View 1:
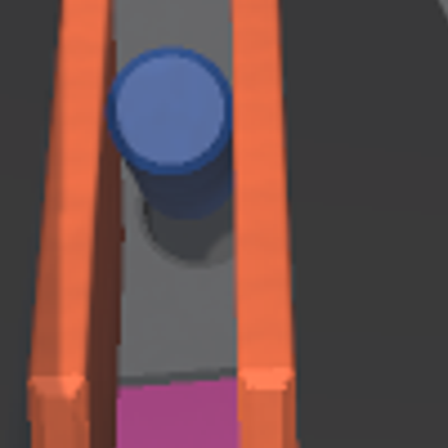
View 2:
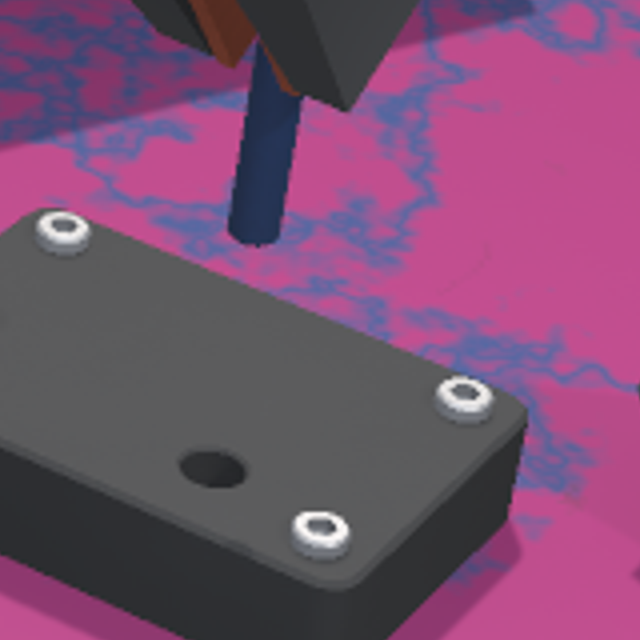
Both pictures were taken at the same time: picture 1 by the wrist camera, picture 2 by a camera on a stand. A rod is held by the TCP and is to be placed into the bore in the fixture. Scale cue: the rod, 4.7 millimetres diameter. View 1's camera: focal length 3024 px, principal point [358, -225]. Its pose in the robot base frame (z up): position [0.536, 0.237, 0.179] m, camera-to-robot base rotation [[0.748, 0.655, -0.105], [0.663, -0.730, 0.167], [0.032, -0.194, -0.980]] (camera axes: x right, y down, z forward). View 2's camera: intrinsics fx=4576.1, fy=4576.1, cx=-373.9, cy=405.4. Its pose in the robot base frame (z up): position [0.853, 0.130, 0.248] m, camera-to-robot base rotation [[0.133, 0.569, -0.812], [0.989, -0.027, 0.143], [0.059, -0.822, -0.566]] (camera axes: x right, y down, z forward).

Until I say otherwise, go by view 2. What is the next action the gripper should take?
It's lined up and straight, so push it straight in.
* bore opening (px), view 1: [198, 206]
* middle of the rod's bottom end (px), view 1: [187, 170]
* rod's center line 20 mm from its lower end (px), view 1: [177, 136]
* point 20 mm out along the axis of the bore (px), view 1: [190, 183]
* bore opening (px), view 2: [213, 466]
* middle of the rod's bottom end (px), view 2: [252, 235]
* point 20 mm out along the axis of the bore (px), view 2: [243, 281]
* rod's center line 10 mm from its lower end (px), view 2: [269, 137]
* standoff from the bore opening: 24.7 mm
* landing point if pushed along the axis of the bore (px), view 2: [215, 465]
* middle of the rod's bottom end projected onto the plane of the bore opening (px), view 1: [197, 200]
